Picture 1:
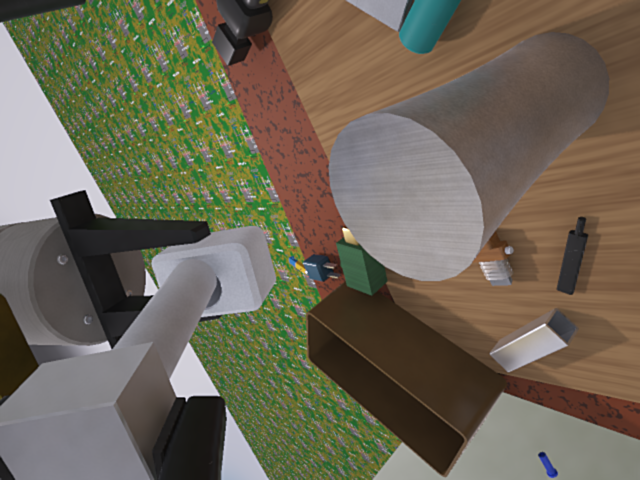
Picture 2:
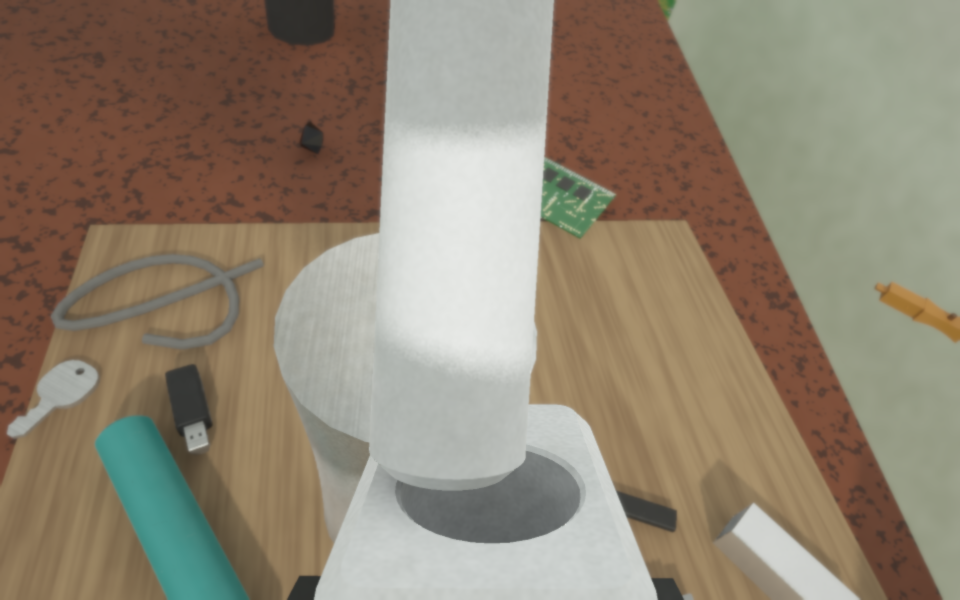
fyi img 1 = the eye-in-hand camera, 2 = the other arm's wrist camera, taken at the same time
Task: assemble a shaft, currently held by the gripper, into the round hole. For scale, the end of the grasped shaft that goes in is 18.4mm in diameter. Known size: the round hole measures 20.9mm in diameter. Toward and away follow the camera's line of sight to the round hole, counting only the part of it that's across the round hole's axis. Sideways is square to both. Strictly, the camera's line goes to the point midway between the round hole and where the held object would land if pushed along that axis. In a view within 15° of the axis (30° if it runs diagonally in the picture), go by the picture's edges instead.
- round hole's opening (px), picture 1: [197, 287]
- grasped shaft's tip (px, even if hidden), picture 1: [195, 277]
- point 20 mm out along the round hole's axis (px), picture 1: [175, 309]
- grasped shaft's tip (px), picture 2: [447, 466]
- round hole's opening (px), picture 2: [490, 483]
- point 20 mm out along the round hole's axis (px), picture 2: [490, 318]
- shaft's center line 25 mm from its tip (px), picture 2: [458, 256]
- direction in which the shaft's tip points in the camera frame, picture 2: [-0.06, 1.00, 0.05]
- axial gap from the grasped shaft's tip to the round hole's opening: 1.4 mm
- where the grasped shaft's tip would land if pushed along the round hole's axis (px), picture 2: [447, 476]
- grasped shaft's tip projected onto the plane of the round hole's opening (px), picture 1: [197, 275]
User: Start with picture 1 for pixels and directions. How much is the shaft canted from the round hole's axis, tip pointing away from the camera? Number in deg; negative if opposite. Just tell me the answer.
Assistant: 6
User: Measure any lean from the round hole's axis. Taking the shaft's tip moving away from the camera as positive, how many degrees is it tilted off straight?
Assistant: 6°
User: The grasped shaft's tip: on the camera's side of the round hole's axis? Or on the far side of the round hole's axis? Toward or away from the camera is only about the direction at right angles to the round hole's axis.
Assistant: camera's side
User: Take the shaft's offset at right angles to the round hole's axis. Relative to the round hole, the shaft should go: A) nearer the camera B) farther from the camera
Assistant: B
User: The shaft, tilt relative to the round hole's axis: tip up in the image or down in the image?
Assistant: up
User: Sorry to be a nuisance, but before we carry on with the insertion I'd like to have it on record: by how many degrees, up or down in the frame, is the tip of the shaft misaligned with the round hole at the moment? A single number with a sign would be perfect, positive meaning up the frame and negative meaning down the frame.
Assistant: +8°
